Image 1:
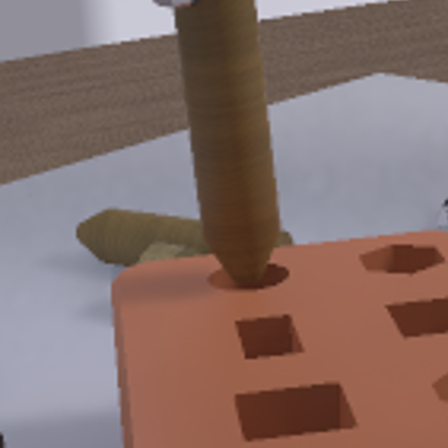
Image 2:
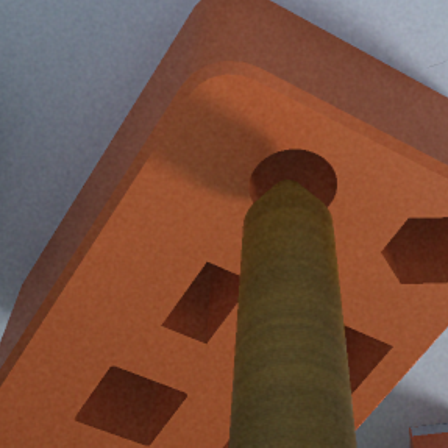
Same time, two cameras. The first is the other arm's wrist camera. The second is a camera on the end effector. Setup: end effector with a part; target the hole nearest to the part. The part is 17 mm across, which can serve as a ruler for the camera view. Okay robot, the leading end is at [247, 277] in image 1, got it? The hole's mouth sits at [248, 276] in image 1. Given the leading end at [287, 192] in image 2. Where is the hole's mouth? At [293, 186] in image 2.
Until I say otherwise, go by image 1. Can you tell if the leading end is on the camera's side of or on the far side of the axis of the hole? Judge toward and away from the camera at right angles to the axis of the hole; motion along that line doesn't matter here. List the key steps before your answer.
Image 1: leading end at [247, 277], hole at [248, 276]
Image 2: leading end at [287, 192], hole at [293, 186]
Let g be the gap along the axis, d the offset away from image 1's camera, and s the offset to the right in image 1
s ≈ -0.2 mm
In image 1 it looks -0.3 mm out along the axis: 0.94 g + 0.34 d = -0.3
In image 2 it looks 1.0 mm out along the axis: 0.61 g - 0.59 d + 0.53 s = 1.0
Solving: g = 0.3 mm, d = -1.6 mm
Answer: Camera's side
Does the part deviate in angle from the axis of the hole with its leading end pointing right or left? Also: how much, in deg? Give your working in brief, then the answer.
Leading end at [247, 277]
50 mm back along its center line: [220, 52]
If it were straight, that would be at [228, 50]
The difference has a component of 8.8 px left
At about 4.85 px/mm, that's 8.8 / 4.85 = 1.8 mm
Its tail end leans asin(1.8 / 50) = 2° that way, so its leading end points right
Answer: 2 degrees right
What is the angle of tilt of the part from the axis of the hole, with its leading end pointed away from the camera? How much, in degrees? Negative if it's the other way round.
1
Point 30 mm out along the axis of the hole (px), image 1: [237, 143]
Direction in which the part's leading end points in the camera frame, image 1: [0.10, 0.94, 0.31]
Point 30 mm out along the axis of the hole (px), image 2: [304, 303]
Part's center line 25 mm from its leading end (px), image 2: [289, 286]
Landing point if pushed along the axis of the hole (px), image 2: [287, 191]
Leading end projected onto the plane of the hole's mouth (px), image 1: [247, 279]
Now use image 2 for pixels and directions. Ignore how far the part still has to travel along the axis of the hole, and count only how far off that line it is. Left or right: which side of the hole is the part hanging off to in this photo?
left
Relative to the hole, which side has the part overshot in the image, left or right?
Left
